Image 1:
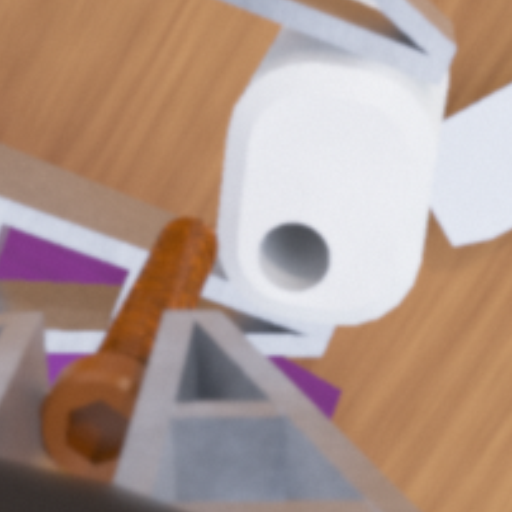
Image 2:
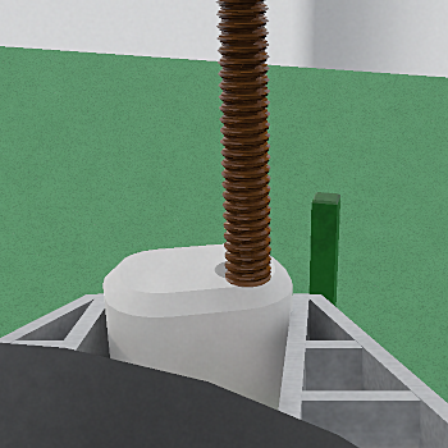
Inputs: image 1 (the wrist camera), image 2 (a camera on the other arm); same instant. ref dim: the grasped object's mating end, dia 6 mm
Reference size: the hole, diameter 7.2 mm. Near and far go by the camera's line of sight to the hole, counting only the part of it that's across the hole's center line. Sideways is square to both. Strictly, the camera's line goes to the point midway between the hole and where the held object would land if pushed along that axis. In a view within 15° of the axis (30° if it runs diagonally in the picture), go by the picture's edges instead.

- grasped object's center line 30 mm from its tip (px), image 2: (243, 34)
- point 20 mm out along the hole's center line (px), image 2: (236, 125)
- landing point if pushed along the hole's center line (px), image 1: (193, 235)
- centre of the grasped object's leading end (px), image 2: (248, 278)
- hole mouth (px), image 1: (294, 257)
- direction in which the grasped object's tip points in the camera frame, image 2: [-0.02, 0.90, 0.44]
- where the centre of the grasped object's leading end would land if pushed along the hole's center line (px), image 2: (248, 299)
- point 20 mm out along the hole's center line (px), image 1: (268, 330)
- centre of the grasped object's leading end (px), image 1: (188, 244)
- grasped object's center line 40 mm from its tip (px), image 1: (107, 413)
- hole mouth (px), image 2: (240, 269)
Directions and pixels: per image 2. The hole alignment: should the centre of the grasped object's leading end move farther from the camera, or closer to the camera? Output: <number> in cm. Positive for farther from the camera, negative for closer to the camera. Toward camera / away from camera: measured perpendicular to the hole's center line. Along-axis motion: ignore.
+1.0
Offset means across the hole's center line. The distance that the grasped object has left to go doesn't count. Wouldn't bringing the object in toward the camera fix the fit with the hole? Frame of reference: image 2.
No
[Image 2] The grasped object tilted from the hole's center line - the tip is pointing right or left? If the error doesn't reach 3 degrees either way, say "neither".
neither
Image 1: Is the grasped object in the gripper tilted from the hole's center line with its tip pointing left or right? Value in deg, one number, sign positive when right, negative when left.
-1
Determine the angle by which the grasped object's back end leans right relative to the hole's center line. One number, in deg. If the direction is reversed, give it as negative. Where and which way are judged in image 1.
+1
